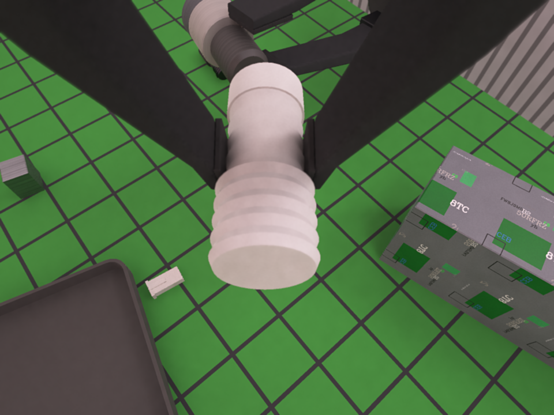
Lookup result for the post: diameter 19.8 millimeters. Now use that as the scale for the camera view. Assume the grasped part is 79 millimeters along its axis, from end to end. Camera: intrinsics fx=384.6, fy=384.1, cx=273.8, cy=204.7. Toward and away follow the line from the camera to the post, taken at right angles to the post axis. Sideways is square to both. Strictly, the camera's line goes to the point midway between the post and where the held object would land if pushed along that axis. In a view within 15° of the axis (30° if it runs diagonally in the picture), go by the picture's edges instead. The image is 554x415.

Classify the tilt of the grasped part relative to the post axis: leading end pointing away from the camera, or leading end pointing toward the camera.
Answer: away

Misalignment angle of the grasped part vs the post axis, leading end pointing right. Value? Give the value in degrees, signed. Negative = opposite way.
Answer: 23

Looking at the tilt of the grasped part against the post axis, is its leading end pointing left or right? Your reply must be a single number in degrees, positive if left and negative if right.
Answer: -23

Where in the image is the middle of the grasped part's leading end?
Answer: [266, 93]

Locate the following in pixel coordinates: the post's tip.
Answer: [249, 72]

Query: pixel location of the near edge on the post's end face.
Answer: [241, 60]

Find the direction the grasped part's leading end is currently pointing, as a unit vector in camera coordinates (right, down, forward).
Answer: [-0.01, -0.83, 0.56]

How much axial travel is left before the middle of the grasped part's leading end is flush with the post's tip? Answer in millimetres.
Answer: 18 mm

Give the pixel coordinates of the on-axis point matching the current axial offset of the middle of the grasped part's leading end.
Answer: [267, 96]

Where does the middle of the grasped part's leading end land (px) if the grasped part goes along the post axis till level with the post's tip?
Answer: [248, 69]
